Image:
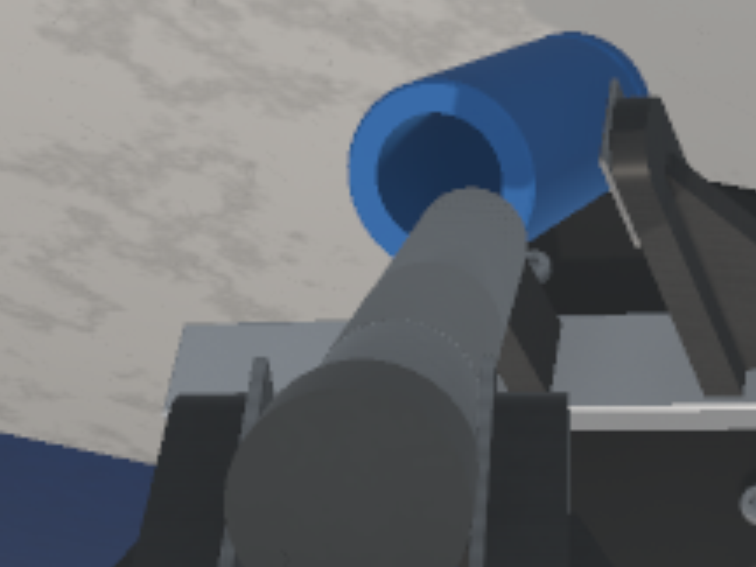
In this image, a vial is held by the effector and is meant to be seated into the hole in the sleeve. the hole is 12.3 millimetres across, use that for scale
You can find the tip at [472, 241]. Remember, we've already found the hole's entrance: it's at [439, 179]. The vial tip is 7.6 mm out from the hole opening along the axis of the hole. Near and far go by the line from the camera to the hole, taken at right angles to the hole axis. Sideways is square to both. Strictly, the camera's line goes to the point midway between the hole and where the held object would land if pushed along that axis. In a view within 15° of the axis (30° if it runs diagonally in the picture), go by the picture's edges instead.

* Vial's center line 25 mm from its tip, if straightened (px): [367, 303]
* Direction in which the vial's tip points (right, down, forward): [-0.04, -0.26, 0.96]

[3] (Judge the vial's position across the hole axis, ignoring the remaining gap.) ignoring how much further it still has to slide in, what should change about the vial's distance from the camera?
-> make it farther

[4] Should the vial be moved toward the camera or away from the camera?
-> away from the camera

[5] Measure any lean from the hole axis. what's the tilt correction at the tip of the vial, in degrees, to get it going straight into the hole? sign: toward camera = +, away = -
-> +15°

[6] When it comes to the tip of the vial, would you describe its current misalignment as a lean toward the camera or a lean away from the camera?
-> Away
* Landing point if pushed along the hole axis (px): [499, 225]
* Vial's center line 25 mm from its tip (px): [450, 289]
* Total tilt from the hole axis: 15 degrees
